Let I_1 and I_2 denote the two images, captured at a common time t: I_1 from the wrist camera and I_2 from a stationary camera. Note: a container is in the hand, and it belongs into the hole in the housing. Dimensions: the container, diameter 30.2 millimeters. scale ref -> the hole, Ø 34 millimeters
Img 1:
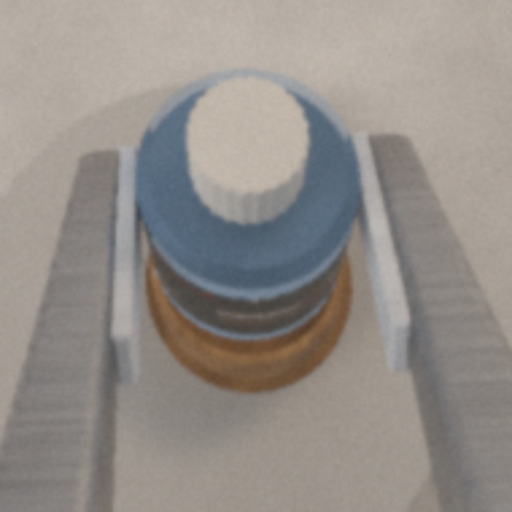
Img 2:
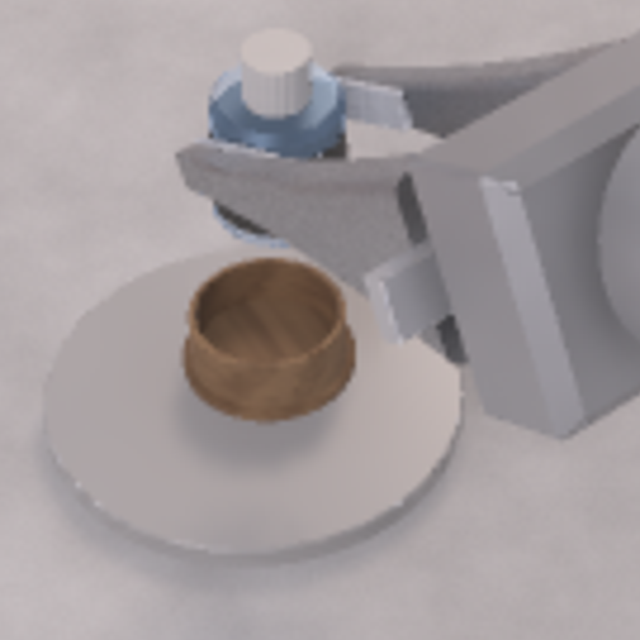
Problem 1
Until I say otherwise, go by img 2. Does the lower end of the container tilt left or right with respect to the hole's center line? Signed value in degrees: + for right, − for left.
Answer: -1
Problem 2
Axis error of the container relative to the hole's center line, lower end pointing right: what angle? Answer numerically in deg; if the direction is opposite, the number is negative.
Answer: -1
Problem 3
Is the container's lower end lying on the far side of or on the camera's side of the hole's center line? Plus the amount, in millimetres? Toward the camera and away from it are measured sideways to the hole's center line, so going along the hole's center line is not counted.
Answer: Camera's side, 7 mm
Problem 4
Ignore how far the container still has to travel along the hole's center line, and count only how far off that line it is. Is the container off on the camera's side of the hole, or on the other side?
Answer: the camera's side
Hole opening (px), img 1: (247, 258)
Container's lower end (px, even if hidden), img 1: (246, 239)
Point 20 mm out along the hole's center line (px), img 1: (246, 225)
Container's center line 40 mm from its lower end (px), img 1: (247, 146)
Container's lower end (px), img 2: (279, 207)
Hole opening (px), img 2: (266, 311)
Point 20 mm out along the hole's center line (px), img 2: (263, 248)
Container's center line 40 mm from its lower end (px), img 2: (276, 67)
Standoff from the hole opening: 38 mm
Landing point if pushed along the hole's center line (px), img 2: (286, 330)
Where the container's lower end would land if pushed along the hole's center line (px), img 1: (248, 302)
